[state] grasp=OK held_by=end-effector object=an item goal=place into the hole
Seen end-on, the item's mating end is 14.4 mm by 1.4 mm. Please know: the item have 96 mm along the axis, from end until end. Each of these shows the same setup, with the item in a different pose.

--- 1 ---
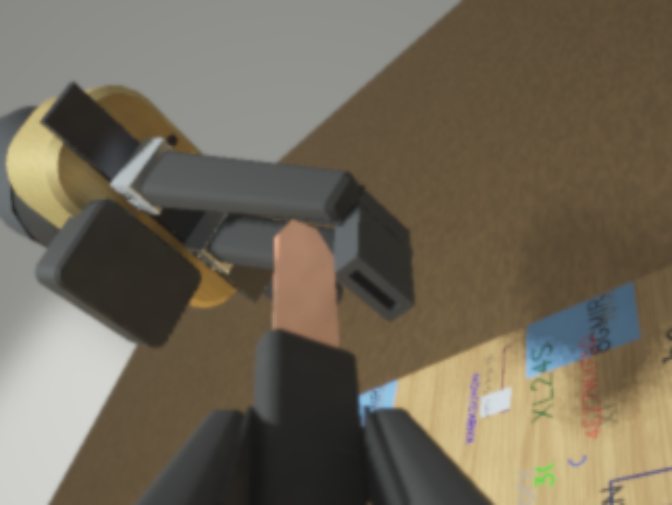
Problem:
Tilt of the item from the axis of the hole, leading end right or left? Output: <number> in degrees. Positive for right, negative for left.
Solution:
-6
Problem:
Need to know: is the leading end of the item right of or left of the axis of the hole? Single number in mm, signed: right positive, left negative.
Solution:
-18
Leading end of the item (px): (304, 225)

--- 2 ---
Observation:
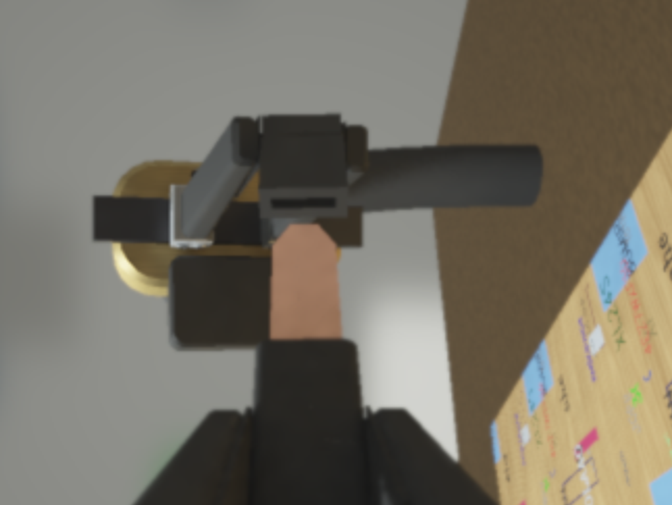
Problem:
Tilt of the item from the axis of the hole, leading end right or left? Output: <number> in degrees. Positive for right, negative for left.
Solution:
0
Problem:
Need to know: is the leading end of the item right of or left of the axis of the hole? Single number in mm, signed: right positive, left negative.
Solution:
0
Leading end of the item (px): (303, 225)
